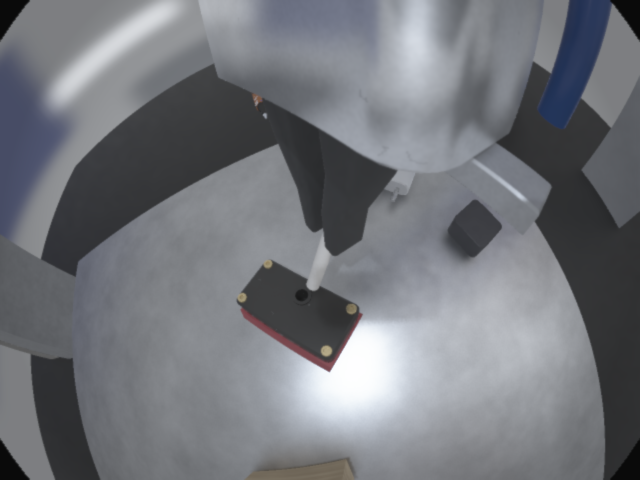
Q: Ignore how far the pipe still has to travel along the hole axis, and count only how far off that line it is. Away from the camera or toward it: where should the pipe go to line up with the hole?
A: Toward it
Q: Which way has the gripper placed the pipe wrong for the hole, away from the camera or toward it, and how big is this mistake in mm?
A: Away from the camera, 3 mm.
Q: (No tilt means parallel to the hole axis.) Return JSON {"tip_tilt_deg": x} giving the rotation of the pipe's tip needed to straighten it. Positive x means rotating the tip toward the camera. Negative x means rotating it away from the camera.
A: {"tip_tilt_deg": -6.0}
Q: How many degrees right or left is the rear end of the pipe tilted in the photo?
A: 19.9° right.
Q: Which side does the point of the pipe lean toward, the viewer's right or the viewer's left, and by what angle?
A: The viewer's left, 19.9°
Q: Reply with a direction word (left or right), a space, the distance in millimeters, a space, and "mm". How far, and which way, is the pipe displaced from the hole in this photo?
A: right 9 mm
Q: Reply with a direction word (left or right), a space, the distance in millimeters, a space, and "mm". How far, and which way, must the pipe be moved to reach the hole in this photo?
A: left 9 mm
